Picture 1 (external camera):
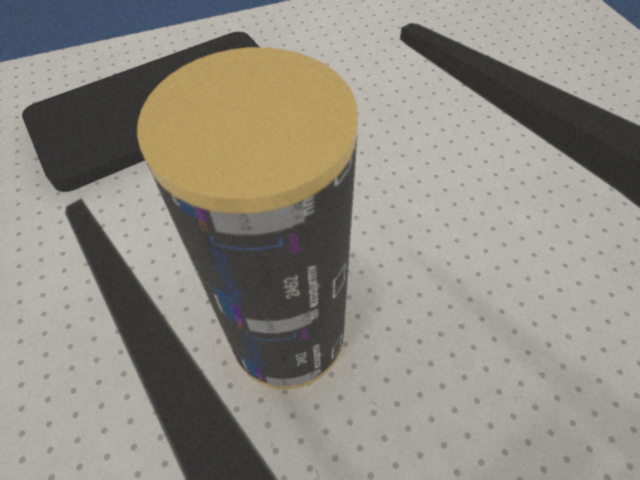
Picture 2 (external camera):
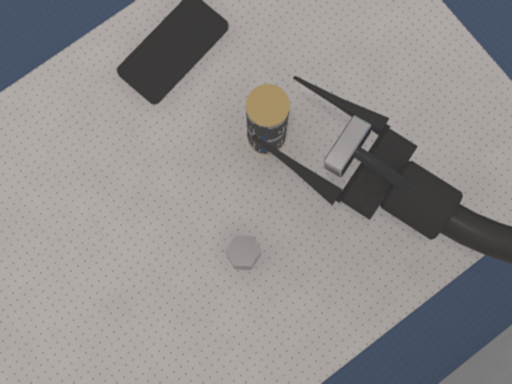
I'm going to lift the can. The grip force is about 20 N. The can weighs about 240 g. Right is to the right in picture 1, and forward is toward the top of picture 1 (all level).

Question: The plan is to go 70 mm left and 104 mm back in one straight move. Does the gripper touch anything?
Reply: No
